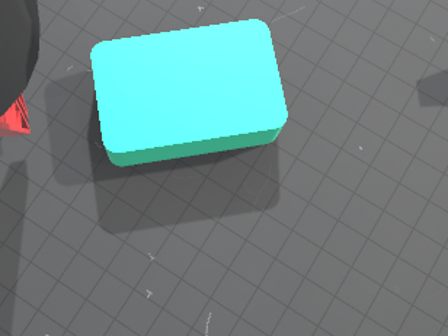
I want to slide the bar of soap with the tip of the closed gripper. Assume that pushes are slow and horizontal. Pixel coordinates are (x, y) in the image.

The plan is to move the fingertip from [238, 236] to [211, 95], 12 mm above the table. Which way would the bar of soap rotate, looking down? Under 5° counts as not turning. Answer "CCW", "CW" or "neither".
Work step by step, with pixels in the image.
In the image, it goes mostly up.
The center of mass is at [187, 93].
The push's line passes right of the center of mass.
Pushing up, right of the center of mass, turns it counterclockwise.
Answer: CCW
